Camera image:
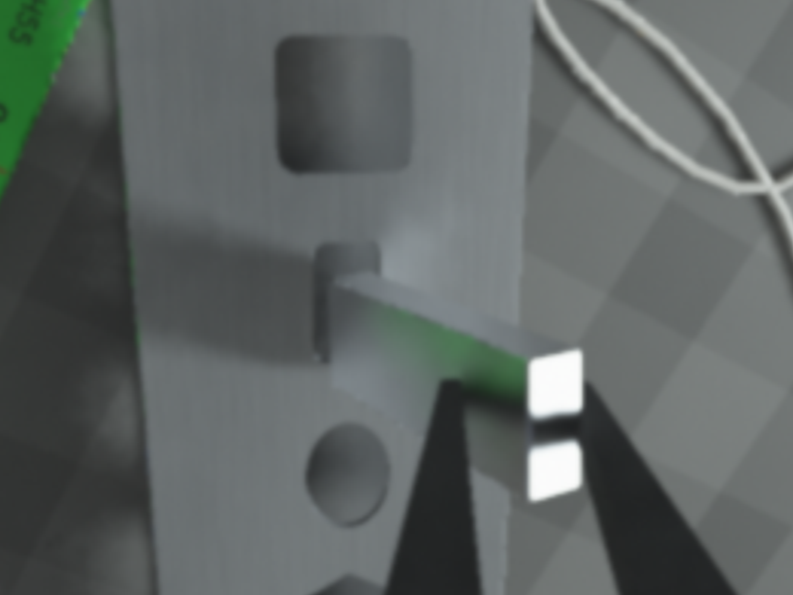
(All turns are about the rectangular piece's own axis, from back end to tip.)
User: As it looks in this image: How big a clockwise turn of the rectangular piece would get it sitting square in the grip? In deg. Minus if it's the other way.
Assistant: 3
